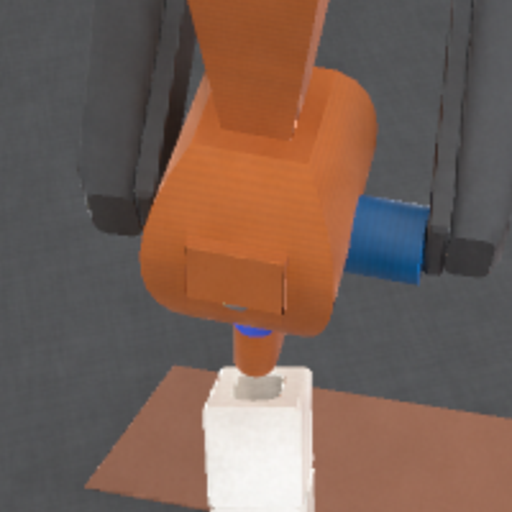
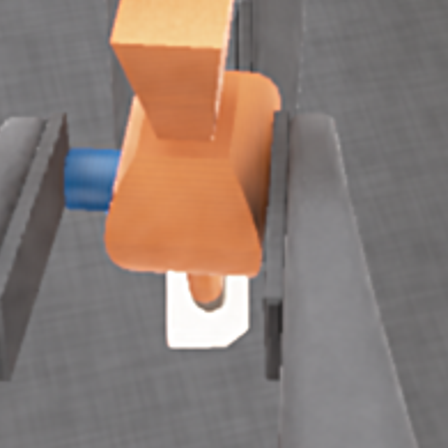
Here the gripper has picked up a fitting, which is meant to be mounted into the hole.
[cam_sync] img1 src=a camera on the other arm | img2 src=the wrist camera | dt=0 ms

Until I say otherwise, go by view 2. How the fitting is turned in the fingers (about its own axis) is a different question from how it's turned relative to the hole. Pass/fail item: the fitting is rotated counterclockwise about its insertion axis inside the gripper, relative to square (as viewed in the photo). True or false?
False
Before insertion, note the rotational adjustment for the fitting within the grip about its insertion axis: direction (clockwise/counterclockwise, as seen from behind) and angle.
Counterclockwise, 5°
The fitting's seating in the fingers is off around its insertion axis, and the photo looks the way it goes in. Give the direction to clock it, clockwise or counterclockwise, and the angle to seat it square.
counterclockwise, 5°
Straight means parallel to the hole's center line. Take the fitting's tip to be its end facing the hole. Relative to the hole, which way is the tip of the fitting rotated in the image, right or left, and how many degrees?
Right, 6 degrees
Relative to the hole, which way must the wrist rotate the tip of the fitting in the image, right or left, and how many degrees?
Left, 6 degrees
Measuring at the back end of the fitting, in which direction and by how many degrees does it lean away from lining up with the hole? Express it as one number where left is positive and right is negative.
+6°
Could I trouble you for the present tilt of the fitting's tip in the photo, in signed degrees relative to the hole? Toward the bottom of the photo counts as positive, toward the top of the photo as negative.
+31°
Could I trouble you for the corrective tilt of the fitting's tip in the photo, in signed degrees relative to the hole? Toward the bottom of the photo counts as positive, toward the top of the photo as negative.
-31°
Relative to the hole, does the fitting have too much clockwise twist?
Yes.
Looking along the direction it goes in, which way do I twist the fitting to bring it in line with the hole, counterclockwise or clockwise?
Twist it 7° counterclockwise.
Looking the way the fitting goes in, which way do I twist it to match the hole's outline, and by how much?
Counterclockwise, 7°
